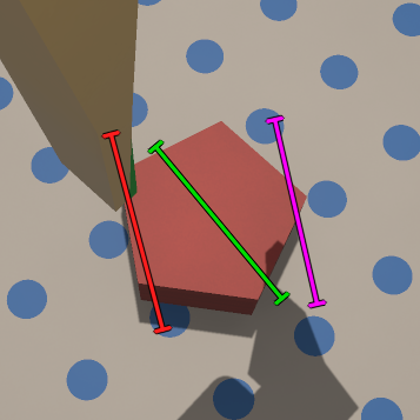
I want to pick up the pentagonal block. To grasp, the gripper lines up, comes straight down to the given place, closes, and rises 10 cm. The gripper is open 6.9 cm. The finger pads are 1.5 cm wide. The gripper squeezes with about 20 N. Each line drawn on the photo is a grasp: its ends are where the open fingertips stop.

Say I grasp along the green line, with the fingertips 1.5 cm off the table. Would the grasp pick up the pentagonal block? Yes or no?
Yes
